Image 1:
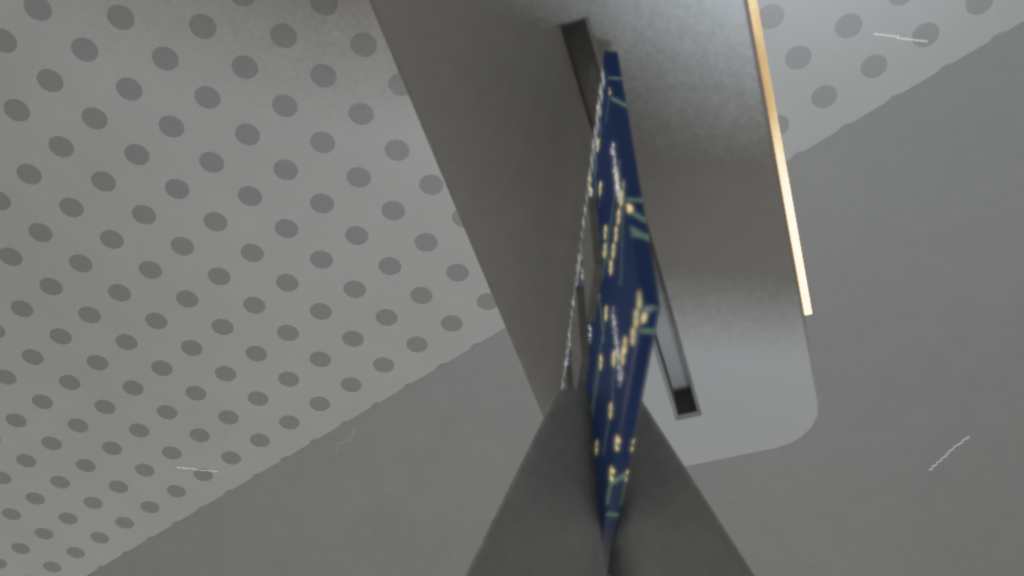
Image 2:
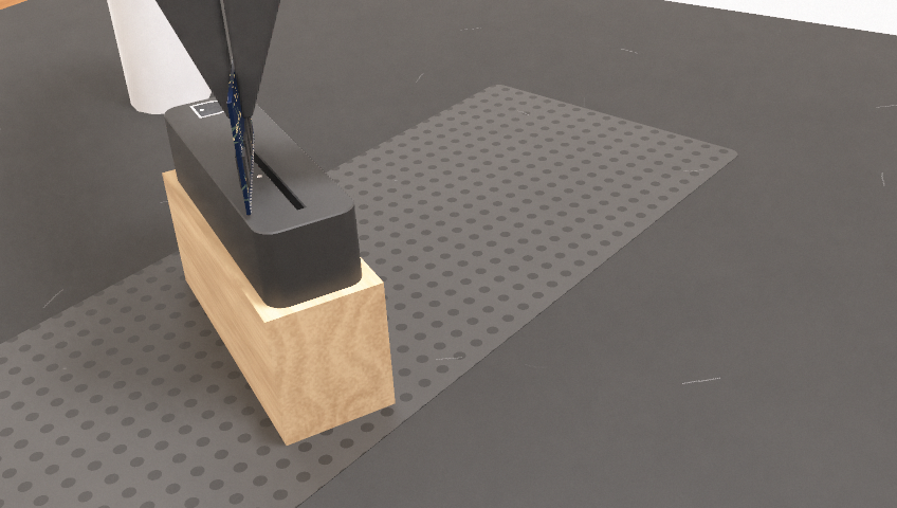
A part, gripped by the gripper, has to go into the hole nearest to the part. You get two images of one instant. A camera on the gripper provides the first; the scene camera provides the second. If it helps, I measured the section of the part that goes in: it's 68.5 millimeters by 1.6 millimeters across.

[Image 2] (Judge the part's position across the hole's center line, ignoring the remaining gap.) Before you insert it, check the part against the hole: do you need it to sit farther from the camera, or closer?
Farther

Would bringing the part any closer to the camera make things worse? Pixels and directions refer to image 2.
Yes

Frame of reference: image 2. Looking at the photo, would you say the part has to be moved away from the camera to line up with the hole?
Yes

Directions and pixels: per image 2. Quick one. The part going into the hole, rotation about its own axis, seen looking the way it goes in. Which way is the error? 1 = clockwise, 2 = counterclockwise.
1

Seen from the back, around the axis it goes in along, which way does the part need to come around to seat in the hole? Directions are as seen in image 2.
Counterclockwise

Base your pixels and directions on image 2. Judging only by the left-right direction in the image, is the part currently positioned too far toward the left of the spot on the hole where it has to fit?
Yes

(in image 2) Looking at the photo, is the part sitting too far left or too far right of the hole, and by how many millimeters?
Too far left, 8 mm
